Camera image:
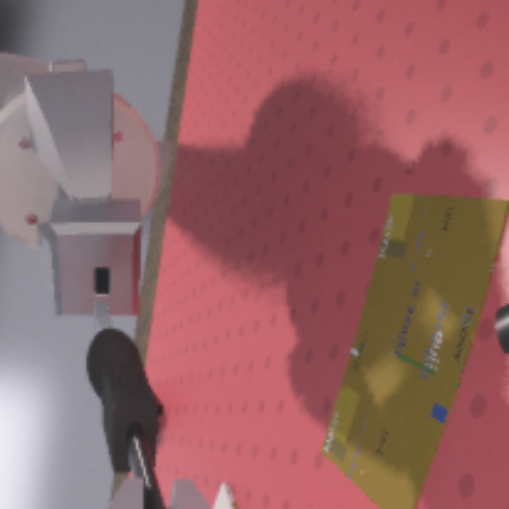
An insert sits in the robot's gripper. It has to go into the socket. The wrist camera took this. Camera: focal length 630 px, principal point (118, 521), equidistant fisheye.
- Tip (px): (99, 313)
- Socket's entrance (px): (102, 281)
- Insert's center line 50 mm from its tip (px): (129, 422)
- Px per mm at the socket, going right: 3.4
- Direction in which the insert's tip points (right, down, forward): [-0.15, -0.72, 0.68]
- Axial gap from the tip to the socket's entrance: 1.63 cm
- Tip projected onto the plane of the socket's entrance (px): (101, 282)
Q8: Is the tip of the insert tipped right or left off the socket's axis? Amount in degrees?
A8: Left, 9°
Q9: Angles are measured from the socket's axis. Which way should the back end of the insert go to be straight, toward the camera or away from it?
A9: Away from the camera, by 9°.
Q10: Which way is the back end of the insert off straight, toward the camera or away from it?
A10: Toward the camera, by 9°.
